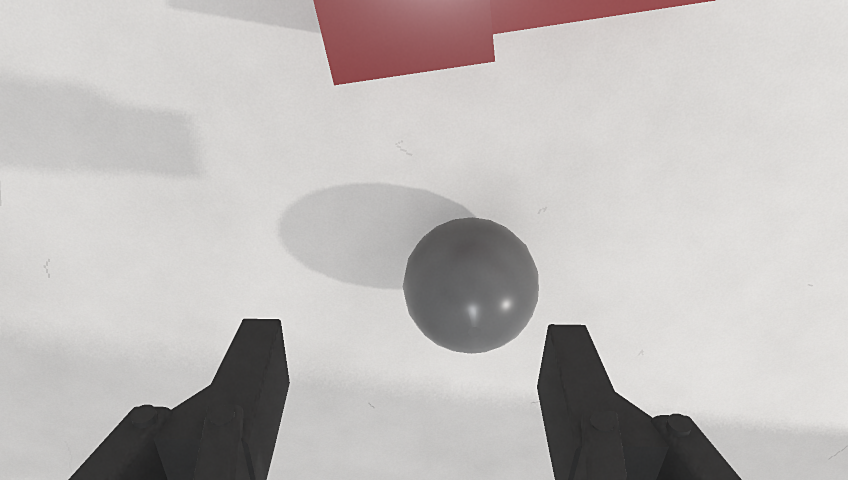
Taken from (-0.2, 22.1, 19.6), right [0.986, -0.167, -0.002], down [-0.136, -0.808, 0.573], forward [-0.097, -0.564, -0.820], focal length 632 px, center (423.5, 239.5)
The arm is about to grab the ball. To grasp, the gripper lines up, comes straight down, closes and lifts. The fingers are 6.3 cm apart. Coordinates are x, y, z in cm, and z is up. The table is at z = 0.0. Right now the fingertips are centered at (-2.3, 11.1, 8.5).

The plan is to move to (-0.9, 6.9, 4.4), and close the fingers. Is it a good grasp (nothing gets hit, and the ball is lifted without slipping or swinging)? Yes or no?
No

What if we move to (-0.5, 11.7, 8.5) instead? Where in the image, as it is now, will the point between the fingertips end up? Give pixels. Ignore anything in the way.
(483, 328)

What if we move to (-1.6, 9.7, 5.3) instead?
(448, 309)

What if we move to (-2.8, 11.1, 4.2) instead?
(398, 254)

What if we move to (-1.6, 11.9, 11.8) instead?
(439, 446)
